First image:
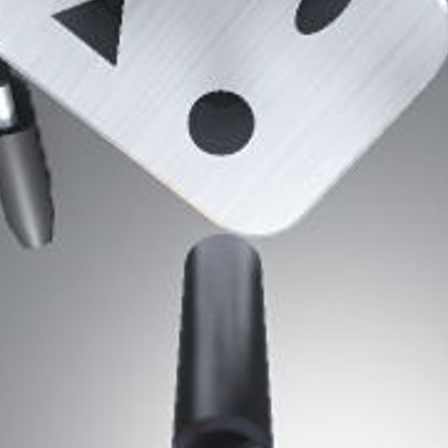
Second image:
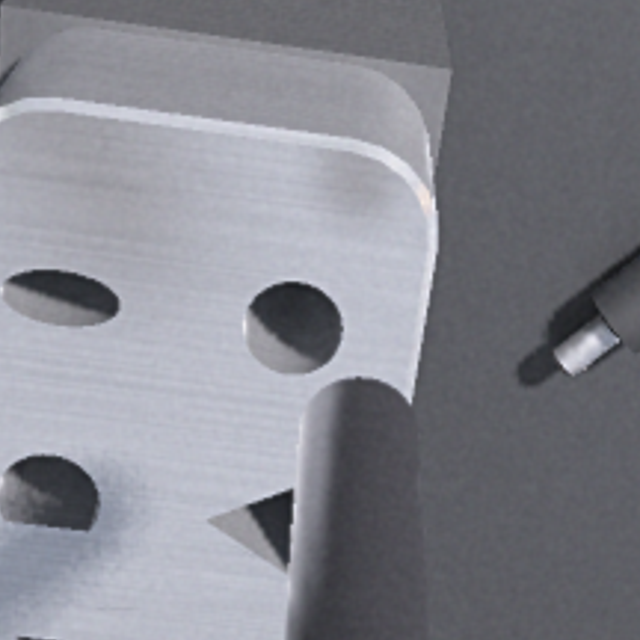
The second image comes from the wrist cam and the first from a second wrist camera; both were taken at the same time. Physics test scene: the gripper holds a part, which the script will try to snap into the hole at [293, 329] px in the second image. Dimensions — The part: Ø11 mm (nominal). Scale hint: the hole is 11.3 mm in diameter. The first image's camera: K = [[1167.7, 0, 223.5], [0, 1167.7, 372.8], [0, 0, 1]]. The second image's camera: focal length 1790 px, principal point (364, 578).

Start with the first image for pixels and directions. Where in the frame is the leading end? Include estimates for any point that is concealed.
(223, 266)
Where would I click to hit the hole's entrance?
(221, 123)
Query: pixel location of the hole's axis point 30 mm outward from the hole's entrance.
(220, 187)
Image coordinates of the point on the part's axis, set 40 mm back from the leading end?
(222, 412)
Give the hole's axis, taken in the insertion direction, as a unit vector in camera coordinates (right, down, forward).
[0.00, -0.49, 0.87]
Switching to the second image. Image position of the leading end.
(359, 426)
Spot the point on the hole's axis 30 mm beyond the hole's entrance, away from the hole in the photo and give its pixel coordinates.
(282, 442)
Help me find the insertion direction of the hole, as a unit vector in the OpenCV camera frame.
[0.00, -0.49, 0.87]
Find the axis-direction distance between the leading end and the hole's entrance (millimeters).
37 mm
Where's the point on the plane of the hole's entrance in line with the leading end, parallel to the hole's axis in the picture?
(360, 286)
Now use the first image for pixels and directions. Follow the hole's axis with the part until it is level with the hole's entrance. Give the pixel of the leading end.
(223, 175)
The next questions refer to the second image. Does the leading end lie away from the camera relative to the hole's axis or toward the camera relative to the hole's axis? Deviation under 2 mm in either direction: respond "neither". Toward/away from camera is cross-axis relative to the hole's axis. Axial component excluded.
Toward
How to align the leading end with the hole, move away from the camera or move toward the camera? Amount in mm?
Away, 6 mm
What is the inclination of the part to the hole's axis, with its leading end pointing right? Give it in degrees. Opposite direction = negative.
0
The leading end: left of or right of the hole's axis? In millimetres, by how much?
Right, 7 mm
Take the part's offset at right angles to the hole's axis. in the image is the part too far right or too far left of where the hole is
too far right
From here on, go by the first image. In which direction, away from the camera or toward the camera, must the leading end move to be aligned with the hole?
Toward
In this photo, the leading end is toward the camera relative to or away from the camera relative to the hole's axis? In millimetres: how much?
Away, 9 mm
